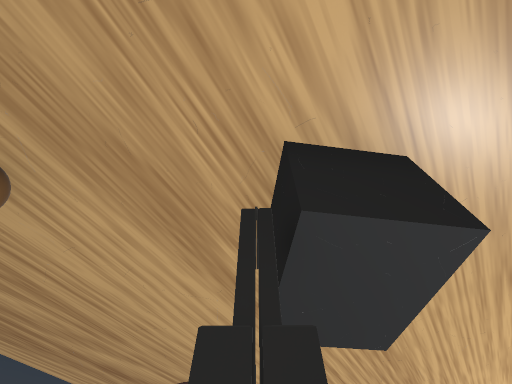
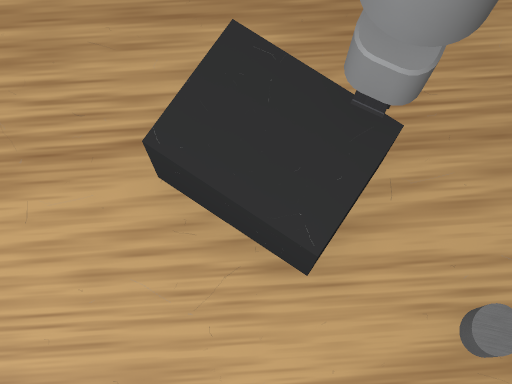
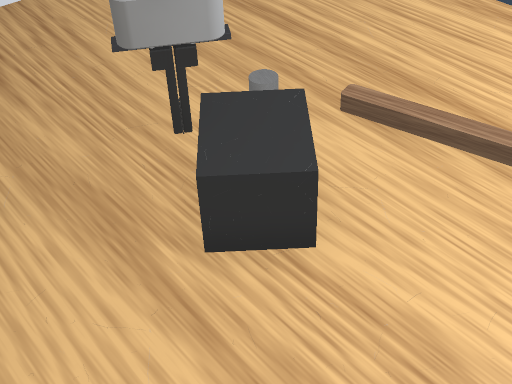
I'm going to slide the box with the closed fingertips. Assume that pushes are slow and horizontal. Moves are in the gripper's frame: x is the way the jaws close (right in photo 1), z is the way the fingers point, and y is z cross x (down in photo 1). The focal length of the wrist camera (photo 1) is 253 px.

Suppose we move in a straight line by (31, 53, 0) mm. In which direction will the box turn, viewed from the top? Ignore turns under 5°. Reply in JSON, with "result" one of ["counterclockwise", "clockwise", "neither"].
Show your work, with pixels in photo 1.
The push goes from (256, 221) to (300, 278).
In photo 1, it goes mostly down.
The center of mass is at (336, 247). Projected to the push's height, it's at (344, 271).
The push's line passes left of the center of mass.
Pushing down, left of the center of mass, turns it counterclockwise.
Answer: {"result": "counterclockwise"}
